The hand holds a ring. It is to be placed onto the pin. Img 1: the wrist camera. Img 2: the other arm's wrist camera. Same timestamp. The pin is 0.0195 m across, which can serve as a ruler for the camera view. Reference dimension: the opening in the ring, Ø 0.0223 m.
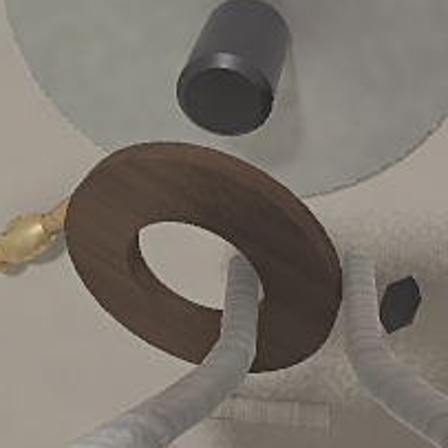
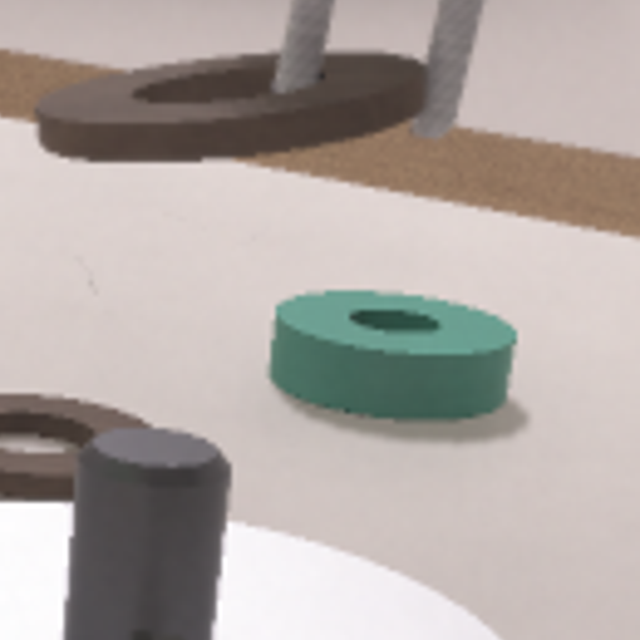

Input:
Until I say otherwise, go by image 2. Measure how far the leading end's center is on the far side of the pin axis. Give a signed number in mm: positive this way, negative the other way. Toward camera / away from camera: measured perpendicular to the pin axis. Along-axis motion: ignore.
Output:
-2.7

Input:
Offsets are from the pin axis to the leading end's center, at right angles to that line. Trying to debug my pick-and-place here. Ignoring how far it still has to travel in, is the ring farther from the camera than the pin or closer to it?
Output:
Closer

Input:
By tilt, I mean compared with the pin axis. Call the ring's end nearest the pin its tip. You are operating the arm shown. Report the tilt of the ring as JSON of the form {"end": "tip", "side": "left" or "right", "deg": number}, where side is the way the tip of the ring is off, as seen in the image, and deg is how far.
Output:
{"end": "tip", "side": "right", "deg": 10}

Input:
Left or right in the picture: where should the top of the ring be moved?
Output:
Right
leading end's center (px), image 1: [203, 259]
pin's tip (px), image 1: [222, 101]
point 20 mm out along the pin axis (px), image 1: [199, 162]
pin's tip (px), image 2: [156, 446]
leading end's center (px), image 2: [230, 123]
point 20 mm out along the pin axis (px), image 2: [171, 288]
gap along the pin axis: 40.5 mm
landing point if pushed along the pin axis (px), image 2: [195, 456]
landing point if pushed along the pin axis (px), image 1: [247, 115]
